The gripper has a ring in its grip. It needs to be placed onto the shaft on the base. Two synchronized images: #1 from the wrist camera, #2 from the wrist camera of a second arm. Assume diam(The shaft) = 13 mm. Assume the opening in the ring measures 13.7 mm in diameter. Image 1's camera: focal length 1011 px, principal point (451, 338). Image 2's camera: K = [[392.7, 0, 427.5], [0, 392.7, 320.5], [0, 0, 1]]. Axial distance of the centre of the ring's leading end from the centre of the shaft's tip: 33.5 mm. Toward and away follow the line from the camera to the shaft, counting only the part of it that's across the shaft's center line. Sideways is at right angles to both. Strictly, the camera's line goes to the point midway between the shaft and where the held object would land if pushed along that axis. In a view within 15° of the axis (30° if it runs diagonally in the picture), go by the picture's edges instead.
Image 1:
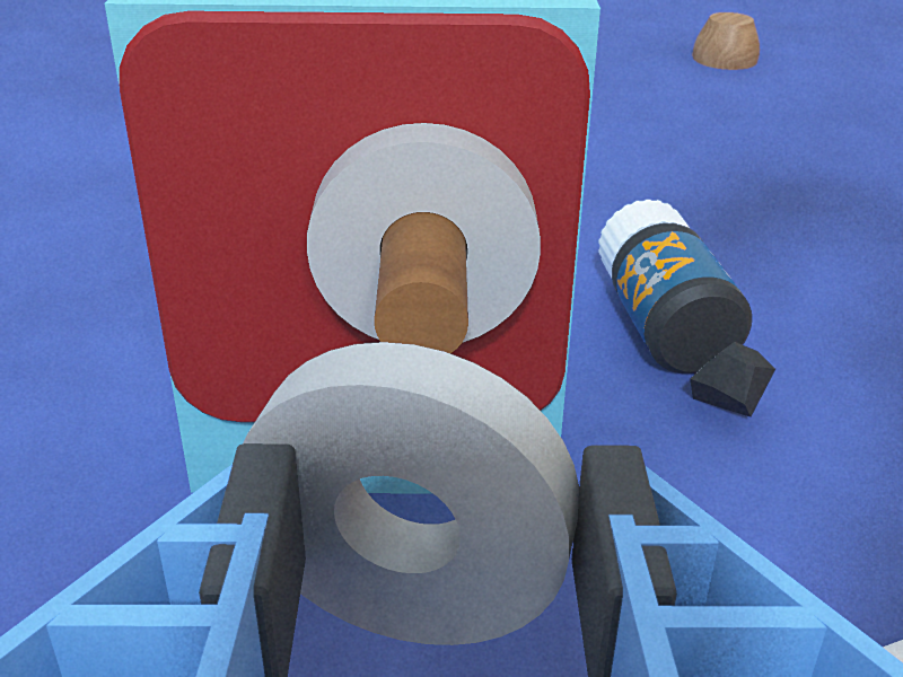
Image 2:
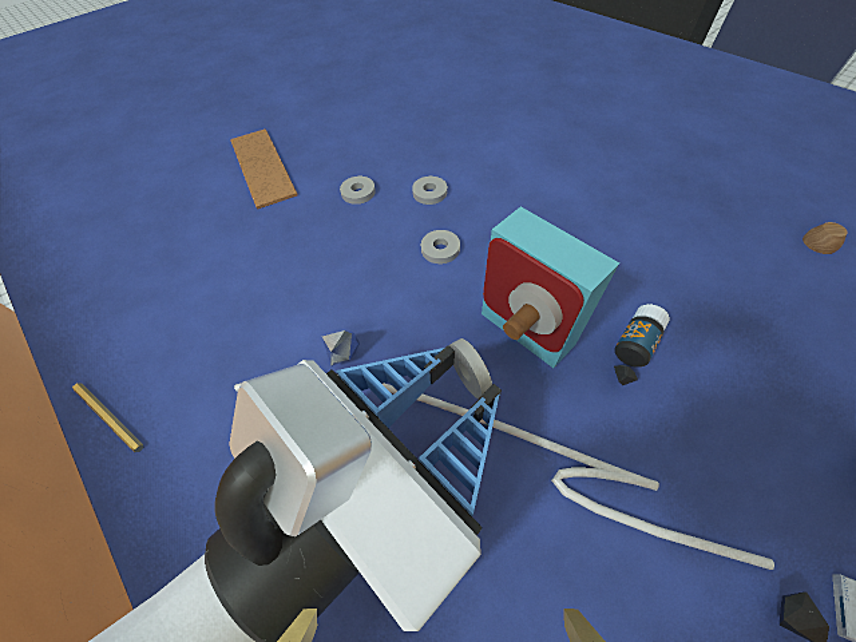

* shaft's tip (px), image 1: (421, 323)
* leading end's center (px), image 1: (416, 478)
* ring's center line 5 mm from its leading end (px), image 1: (403, 509)
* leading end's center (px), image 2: (475, 365)
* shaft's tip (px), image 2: (510, 331)
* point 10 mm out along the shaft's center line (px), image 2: (500, 341)
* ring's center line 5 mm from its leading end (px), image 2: (468, 369)
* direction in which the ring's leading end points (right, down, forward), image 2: [0.87, -0.44, 0.23]
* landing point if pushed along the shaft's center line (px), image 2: (511, 330)
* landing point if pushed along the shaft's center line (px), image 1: (422, 314)
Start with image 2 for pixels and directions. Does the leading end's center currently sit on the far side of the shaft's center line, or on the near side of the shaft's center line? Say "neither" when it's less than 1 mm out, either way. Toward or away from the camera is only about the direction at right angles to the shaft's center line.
near side
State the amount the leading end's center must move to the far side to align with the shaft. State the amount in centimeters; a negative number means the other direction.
0.1
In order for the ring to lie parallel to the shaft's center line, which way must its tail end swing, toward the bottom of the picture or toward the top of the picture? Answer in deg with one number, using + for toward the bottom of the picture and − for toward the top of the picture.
13.8
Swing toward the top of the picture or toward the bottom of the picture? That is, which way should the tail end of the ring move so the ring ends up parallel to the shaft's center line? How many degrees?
down, 13.8 degrees
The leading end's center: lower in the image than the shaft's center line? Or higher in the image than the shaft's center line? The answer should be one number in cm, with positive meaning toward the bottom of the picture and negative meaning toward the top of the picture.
0.0
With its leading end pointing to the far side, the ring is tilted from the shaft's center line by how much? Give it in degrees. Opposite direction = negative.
-5.1
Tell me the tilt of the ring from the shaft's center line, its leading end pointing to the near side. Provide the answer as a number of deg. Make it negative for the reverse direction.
5.1
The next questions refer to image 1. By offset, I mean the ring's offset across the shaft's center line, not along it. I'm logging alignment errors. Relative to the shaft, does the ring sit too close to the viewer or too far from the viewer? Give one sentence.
It sits too close to the viewer.
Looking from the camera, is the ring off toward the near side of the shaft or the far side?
Near side
